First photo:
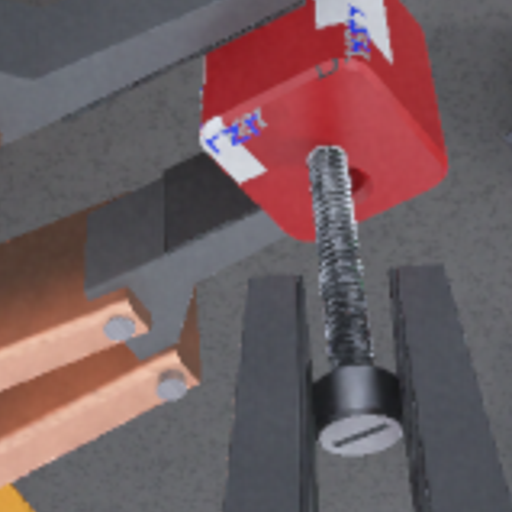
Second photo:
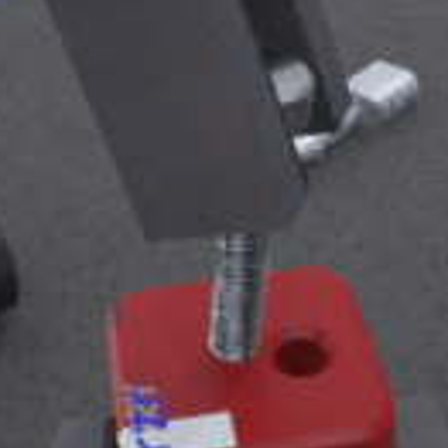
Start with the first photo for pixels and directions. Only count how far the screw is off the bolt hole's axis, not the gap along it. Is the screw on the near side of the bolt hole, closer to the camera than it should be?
Yes

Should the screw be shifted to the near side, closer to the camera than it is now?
No

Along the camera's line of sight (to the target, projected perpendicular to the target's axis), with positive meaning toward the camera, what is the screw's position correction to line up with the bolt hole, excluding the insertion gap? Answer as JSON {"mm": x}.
{"mm": -6}

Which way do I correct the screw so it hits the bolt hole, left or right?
right

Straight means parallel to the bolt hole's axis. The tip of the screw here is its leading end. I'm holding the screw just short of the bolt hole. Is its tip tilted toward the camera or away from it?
Toward the camera.

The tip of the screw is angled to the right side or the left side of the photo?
It is angled to the left side.
